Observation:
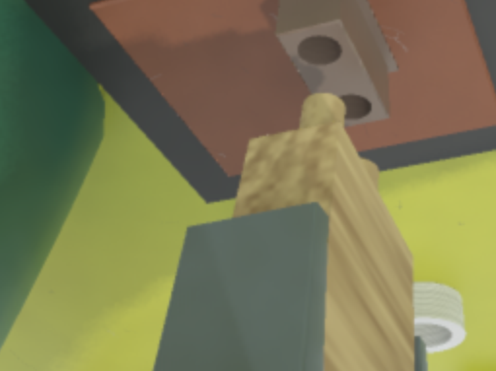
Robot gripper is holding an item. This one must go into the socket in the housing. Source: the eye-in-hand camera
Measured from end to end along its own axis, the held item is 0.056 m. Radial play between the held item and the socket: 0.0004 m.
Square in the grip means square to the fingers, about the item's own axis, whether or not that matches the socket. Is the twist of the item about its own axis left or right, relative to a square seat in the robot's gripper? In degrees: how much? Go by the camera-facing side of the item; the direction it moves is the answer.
0 deg
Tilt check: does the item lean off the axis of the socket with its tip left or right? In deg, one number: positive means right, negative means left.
+3
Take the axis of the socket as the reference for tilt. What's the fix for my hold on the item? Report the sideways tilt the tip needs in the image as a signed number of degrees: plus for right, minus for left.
-3°
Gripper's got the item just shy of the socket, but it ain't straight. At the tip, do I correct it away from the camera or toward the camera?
Toward
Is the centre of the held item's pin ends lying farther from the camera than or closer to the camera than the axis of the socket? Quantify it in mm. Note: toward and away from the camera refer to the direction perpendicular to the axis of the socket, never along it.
2 mm farther
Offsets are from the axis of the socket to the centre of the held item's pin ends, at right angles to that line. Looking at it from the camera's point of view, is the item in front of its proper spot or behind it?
behind
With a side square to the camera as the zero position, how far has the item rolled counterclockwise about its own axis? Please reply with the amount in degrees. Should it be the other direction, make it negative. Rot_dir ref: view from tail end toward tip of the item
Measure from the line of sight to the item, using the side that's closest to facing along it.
+24
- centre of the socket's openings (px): (336, 80)
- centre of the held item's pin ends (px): (342, 138)
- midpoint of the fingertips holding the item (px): (320, 293)
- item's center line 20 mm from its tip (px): (333, 236)
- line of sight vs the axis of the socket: 51 deg
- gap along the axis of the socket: 12 mm
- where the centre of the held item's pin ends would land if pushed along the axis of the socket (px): (343, 86)
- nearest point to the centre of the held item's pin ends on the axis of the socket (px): (334, 132)
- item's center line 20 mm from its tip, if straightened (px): (340, 242)
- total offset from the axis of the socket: 2 mm
